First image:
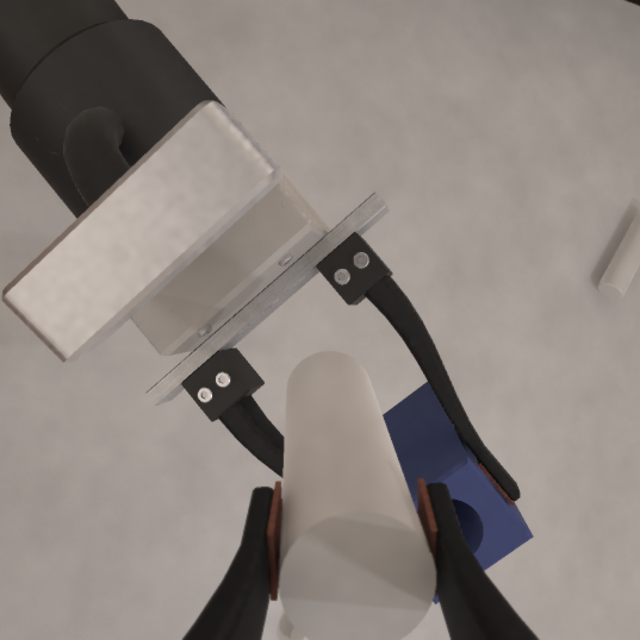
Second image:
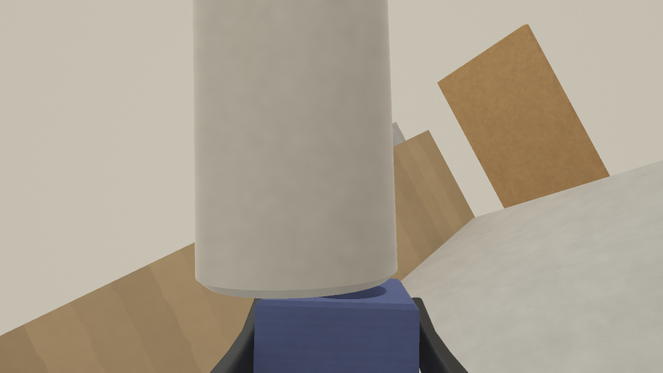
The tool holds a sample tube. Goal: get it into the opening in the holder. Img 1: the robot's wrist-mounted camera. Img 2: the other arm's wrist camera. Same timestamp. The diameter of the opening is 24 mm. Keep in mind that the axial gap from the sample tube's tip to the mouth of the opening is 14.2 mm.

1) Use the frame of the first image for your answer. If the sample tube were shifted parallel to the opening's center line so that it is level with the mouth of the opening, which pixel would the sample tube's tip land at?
[328, 374]

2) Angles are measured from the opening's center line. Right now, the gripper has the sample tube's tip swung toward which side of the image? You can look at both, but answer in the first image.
Left

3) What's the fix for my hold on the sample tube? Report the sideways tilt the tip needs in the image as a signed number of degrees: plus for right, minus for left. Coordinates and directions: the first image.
2.2°

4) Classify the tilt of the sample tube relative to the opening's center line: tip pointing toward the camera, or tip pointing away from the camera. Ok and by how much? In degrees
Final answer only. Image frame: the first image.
away, 1.3 degrees

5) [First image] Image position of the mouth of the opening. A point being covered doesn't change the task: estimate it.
[445, 533]

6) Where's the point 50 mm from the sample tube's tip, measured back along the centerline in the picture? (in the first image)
[340, 467]

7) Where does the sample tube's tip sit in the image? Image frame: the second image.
[298, 278]

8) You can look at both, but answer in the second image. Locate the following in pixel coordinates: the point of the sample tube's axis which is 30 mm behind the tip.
[292, 31]

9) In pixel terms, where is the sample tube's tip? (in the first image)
[328, 390]

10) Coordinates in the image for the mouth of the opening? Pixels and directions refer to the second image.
[343, 289]

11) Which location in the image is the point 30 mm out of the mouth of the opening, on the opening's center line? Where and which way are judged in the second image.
[344, 180]

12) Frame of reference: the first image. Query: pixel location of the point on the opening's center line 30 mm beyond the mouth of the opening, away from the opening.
[465, 592]

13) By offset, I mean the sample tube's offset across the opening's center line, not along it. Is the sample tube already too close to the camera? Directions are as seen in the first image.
Yes

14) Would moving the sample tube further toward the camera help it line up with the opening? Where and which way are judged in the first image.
No
